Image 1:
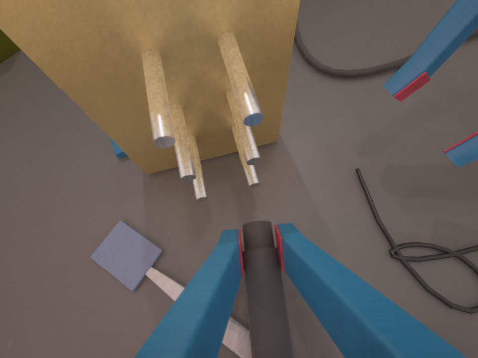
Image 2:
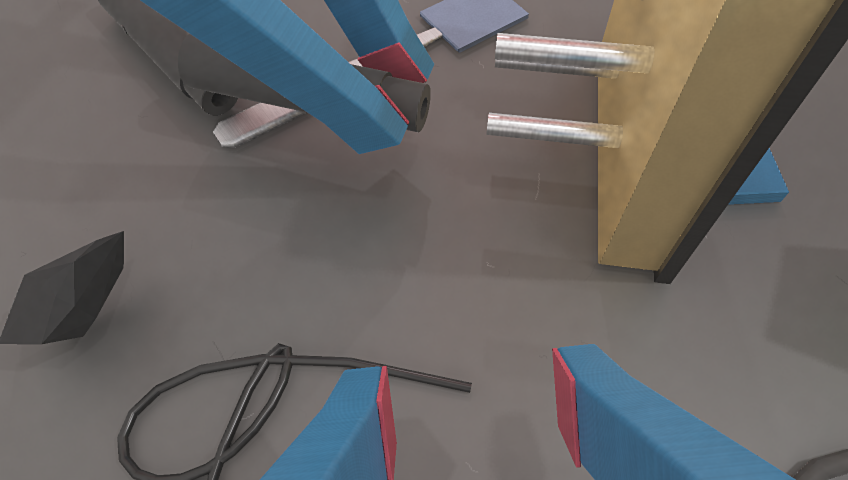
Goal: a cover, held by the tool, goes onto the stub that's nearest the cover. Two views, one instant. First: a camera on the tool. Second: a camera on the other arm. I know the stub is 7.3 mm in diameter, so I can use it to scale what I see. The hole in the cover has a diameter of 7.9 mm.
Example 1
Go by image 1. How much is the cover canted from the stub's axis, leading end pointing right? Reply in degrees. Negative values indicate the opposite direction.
9
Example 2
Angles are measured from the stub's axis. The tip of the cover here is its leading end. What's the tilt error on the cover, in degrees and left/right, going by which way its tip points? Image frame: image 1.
9° right
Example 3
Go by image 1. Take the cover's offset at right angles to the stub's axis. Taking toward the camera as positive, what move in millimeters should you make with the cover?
0.7 mm
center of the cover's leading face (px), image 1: (256, 224)
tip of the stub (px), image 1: (254, 185)
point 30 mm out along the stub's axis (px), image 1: (269, 235)
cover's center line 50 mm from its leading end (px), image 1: (269, 326)
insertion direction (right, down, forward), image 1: [-0.25, -0.89, 0.39]
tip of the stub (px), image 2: (487, 123)
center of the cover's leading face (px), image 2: (423, 108)
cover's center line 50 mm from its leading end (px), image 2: (289, 80)
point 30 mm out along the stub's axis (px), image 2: (398, 114)
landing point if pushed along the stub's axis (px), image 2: (488, 115)
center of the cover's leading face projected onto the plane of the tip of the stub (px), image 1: (246, 188)
